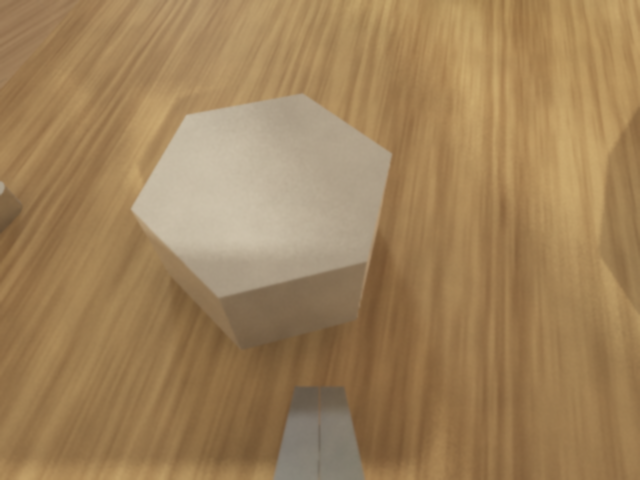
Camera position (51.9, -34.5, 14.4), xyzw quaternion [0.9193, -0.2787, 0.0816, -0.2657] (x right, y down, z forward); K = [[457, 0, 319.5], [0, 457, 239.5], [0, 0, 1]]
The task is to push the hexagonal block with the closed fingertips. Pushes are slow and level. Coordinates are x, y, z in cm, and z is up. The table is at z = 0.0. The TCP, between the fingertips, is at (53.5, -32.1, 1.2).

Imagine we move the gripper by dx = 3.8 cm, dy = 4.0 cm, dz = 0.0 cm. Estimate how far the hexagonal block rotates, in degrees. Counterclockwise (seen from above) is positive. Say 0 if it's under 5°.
28
